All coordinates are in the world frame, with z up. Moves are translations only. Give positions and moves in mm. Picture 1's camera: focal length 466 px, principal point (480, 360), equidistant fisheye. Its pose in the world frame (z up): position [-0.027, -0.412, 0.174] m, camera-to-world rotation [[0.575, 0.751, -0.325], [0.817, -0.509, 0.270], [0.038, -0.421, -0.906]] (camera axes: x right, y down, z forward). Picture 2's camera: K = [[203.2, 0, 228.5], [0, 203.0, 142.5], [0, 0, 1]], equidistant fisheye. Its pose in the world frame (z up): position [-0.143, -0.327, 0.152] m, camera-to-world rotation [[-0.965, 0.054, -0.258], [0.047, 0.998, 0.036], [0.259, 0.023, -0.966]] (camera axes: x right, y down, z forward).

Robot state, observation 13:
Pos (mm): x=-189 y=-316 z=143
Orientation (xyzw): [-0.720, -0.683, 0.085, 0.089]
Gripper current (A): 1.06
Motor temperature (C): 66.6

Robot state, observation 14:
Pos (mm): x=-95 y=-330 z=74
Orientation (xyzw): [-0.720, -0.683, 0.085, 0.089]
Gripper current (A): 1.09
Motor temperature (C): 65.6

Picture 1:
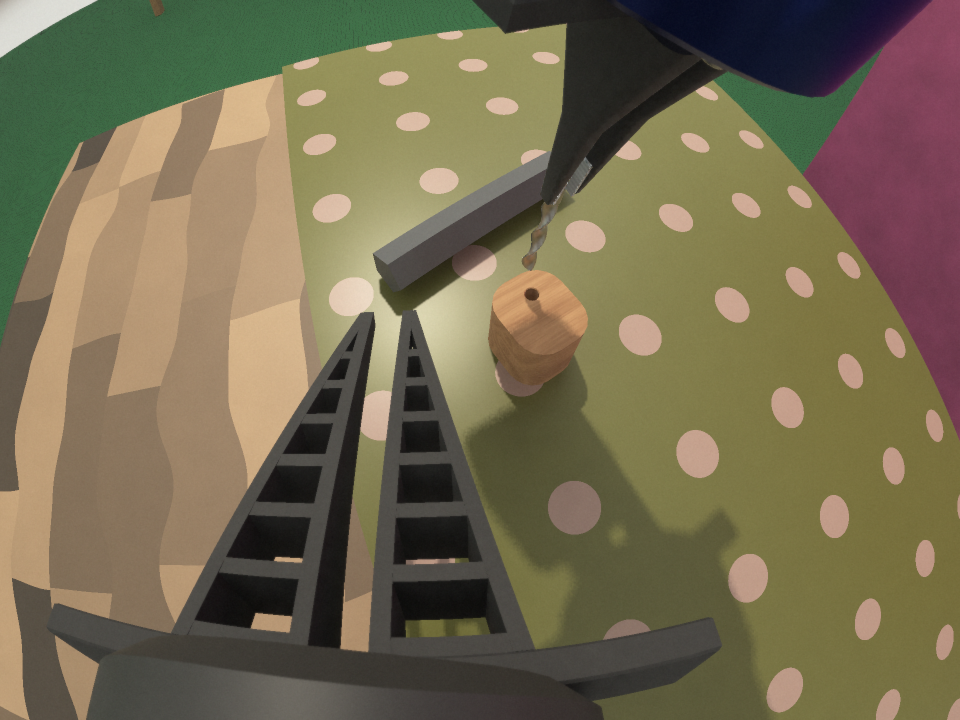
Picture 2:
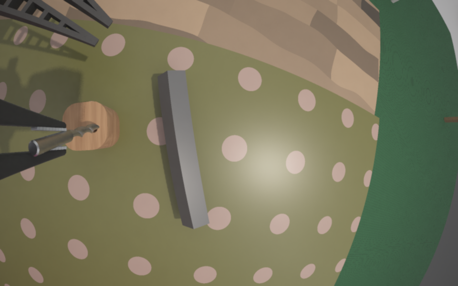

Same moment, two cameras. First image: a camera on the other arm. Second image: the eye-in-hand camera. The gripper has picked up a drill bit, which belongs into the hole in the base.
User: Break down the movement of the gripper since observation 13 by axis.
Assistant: x=94 y=-14 z=-69
